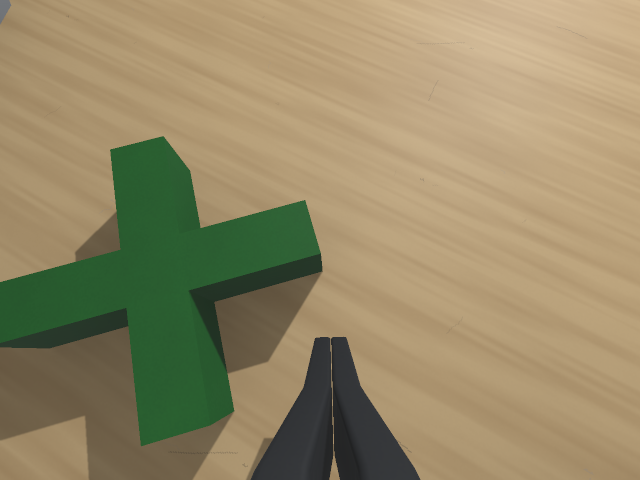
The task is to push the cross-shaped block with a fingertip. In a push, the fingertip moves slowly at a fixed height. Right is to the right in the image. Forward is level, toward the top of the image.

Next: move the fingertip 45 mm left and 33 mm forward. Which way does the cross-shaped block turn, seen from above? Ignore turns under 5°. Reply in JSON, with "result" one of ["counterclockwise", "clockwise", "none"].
{"result": "counterclockwise"}
